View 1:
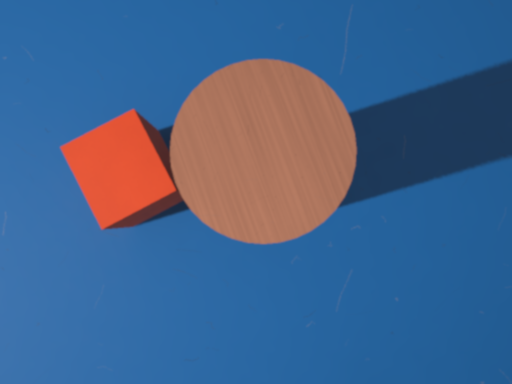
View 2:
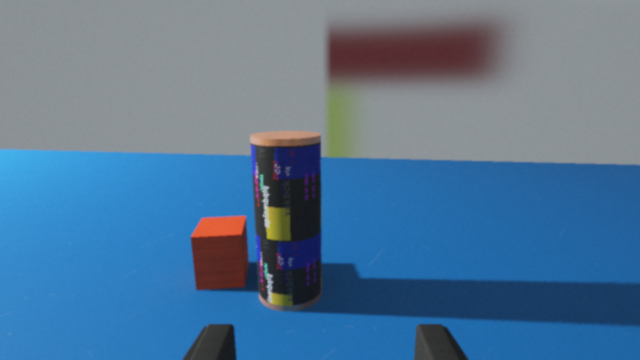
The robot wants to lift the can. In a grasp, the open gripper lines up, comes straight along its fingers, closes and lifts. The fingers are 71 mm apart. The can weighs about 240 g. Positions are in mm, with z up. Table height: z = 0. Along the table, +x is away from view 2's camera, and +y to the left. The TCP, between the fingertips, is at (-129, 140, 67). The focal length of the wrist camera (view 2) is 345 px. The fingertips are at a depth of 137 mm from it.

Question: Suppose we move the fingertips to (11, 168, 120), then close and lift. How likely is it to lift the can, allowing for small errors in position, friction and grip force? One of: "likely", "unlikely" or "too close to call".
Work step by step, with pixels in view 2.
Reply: Open fingertips: (237, 154) and (331, 154)
Their height above the table: 120 mm
Way in: clear.
The fingers overlap it by 22 mm from their tips.
Width at the pads: 51 mm
Once gripped, the pads press on it about 15° from head-on.
Weight: about 240 g
Center of mass: (288, 218)
The pads can hold that.
Answer: likely

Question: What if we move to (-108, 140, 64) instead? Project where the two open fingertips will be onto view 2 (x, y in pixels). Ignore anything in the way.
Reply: (247, 318) and (402, 318)

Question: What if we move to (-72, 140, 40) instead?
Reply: (262, 314) and (385, 314)

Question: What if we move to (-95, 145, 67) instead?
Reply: (241, 294) and (385, 295)
